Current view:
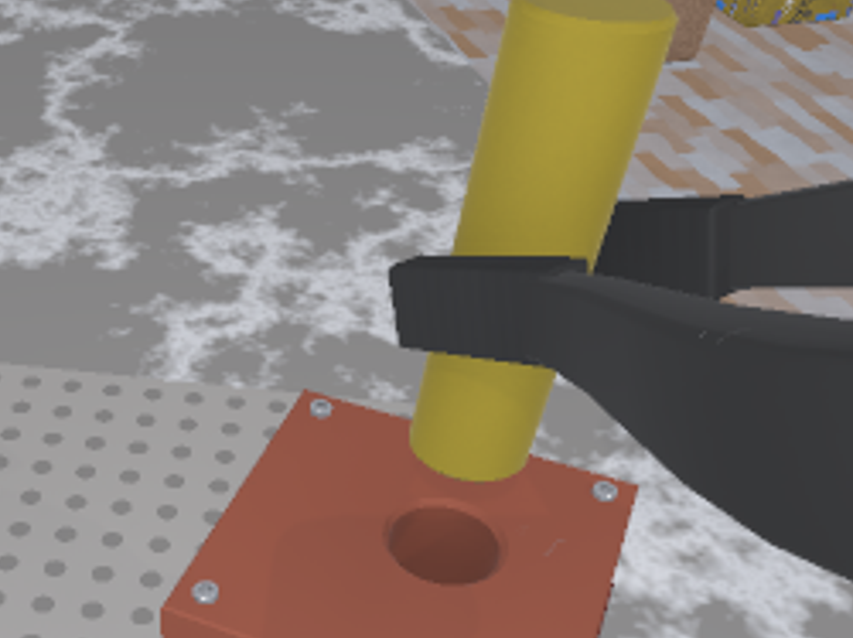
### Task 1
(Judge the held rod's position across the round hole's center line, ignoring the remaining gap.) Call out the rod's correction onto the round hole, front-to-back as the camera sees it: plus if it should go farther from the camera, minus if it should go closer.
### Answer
-3 mm
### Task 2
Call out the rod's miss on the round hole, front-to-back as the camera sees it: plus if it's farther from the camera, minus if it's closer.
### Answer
+3 mm
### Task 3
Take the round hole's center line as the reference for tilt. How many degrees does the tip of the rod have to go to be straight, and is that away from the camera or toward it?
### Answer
5°, away from the camera
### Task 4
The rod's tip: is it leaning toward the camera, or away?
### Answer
toward
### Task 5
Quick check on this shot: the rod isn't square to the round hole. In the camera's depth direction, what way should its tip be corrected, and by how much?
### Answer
Away from the camera, 5°
